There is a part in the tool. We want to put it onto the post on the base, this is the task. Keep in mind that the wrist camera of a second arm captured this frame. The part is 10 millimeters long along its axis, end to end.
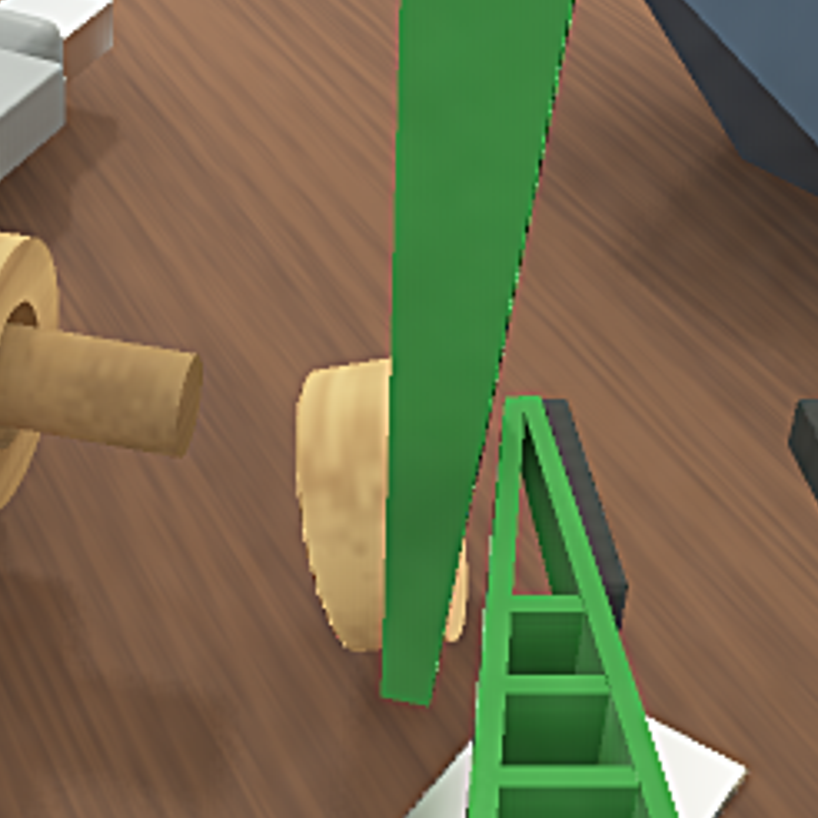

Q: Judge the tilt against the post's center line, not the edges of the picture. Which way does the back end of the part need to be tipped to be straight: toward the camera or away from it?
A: The back end needs to be tipped away from the camera.
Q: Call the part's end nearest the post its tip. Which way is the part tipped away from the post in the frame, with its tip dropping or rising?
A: dropping
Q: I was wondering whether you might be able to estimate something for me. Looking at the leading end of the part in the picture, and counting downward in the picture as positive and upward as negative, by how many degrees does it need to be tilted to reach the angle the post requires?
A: -18°
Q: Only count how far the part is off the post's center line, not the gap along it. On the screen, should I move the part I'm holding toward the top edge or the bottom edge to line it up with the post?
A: top
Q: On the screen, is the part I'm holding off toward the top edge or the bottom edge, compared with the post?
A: bottom
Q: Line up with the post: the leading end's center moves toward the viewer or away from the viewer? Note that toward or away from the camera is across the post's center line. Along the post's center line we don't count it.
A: toward
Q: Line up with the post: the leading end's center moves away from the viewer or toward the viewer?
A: toward
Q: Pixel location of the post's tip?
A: (189, 406)
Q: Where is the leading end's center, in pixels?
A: (336, 510)
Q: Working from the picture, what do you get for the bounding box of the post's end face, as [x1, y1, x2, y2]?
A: [175, 354, 202, 458]
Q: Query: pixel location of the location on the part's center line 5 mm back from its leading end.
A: (384, 503)
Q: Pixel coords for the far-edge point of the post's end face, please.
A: (198, 409)
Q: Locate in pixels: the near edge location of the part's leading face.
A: (299, 513)
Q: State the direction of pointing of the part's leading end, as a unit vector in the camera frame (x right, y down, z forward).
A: [-0.94, 0.15, 0.31]
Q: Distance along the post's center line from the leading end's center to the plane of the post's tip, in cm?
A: 1.61 cm
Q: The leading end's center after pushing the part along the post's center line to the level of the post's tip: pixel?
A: (182, 482)
